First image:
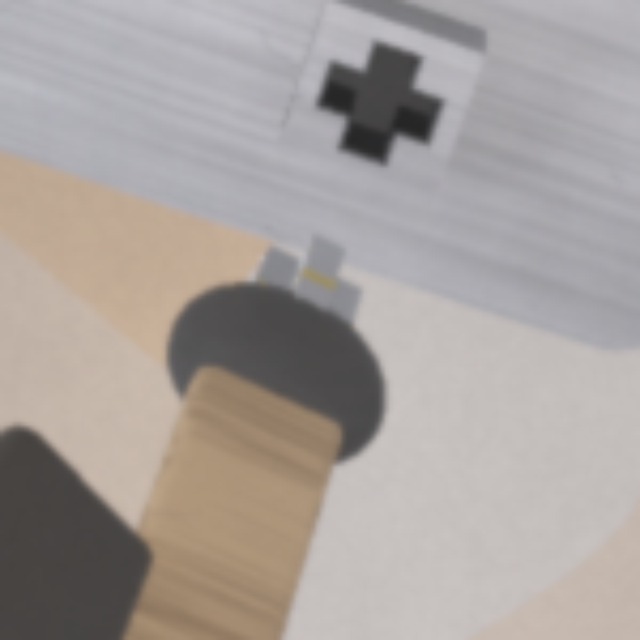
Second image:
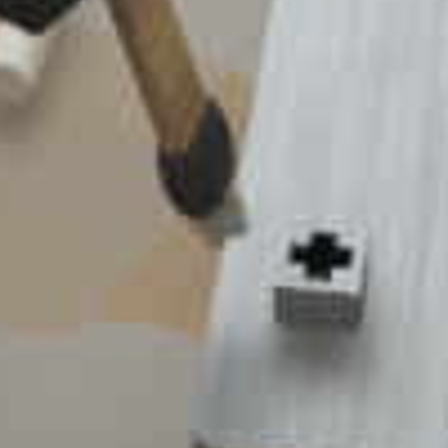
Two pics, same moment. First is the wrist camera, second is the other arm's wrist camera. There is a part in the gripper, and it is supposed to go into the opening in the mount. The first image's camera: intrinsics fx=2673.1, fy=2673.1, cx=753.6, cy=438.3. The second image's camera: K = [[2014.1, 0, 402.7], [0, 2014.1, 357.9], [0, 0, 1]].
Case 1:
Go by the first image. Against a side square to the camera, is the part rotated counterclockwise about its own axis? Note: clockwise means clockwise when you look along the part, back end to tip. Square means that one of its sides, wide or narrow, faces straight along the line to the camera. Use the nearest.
no
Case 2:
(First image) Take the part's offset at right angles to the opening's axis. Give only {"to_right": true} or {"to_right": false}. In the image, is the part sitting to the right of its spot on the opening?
{"to_right": false}
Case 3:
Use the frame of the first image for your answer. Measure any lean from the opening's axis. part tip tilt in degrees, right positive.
3
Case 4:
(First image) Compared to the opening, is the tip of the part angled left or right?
Right.
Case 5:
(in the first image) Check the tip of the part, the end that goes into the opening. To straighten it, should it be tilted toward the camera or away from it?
Away from it
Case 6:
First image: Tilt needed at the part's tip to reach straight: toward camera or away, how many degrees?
Away, 11°
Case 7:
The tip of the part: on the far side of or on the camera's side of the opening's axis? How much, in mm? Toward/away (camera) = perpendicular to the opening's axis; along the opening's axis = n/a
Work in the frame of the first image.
far side, 11.4 mm
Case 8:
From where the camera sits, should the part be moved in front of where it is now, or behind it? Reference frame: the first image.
in front
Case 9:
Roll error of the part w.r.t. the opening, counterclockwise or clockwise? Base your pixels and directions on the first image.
clockwise
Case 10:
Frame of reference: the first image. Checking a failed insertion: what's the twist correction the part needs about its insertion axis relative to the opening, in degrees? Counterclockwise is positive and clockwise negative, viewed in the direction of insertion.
8°
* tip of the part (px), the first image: (309, 279)
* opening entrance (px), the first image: (380, 103)
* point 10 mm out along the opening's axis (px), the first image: (374, 143)
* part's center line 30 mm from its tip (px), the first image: (224, 536)
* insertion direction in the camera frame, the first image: [-0.09, -0.35, 0.93]
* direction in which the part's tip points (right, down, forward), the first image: [0.01, -0.51, 0.86]
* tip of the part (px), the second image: (223, 229)
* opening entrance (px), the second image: (321, 255)
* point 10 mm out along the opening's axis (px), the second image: (318, 199)
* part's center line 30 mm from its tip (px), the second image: (152, 37)
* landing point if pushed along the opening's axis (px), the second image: (224, 243)
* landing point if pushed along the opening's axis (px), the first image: (312, 267)
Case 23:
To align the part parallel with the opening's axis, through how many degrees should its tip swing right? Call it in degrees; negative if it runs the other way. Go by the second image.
-11
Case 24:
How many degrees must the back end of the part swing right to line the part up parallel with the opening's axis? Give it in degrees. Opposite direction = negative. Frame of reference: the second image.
11
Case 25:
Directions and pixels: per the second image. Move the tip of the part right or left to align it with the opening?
right
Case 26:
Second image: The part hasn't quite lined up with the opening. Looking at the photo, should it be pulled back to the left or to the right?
It should be pulled back to the right.
